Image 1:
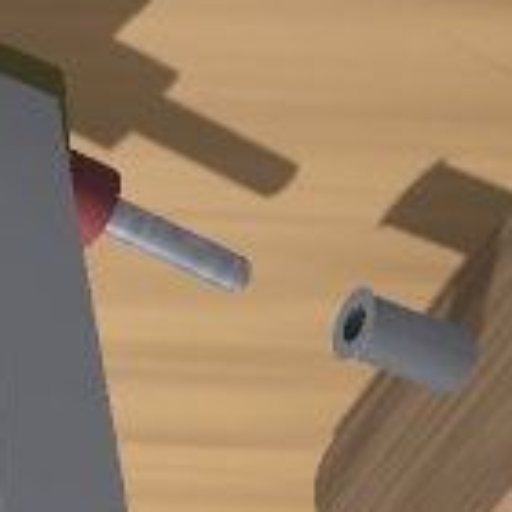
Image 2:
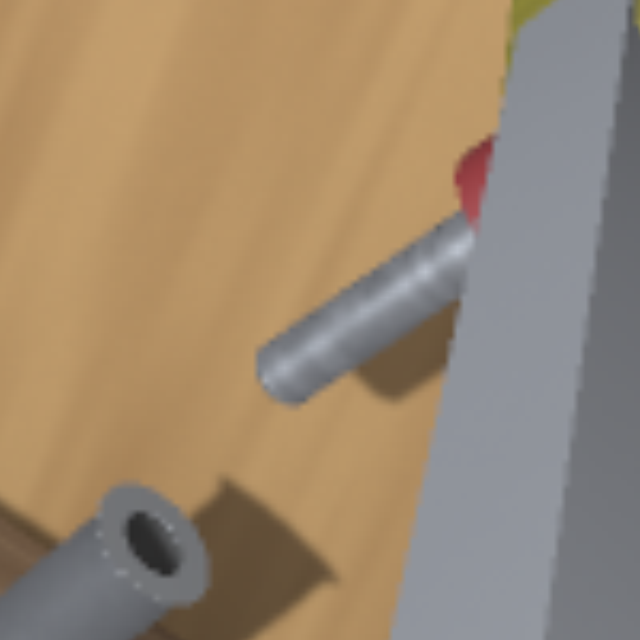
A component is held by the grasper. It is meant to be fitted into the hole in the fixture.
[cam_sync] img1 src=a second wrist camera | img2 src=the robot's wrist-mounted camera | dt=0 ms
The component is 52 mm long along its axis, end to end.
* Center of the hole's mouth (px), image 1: (354, 323)
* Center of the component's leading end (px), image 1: (243, 277)
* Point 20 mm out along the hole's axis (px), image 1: (184, 260)
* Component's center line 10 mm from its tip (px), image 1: (163, 239)
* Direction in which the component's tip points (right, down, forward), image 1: [0.86, 0.42, 0.28]
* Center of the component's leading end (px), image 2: (273, 381)
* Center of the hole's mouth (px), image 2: (153, 544)
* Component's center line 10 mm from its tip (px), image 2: (402, 292)
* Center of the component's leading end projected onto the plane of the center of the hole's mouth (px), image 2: (140, 493)
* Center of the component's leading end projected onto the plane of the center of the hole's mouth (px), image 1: (341, 314)

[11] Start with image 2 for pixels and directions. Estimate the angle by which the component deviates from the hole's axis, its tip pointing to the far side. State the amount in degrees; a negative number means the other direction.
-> -2

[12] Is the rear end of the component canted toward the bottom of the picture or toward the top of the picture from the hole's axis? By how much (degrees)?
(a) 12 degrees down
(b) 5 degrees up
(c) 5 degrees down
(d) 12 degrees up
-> c

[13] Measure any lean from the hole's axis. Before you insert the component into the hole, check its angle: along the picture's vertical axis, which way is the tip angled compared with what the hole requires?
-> Up

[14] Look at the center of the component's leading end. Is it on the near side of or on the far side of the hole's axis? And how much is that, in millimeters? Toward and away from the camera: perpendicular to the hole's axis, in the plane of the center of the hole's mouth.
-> Far side, 2 mm

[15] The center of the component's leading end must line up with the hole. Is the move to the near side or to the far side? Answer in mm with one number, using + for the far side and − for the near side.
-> -2

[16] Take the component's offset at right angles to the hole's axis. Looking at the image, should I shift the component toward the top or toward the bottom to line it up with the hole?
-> Shift it toward the bottom of the image.

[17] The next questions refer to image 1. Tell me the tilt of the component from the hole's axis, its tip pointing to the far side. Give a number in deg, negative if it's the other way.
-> 3

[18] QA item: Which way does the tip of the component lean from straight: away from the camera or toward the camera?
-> The tip leans 3° away from the camera.

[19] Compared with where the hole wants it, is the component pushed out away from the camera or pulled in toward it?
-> Pushed out

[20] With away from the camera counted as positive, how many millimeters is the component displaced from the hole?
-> 3 mm
